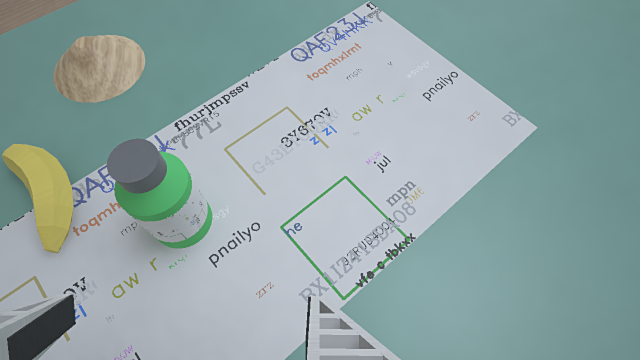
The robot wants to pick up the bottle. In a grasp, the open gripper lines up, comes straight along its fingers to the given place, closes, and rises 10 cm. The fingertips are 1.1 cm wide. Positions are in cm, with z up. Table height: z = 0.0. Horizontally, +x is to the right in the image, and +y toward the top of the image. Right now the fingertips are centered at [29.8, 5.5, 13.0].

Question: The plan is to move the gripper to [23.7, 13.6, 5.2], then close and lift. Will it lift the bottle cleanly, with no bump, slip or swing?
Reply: Yes.
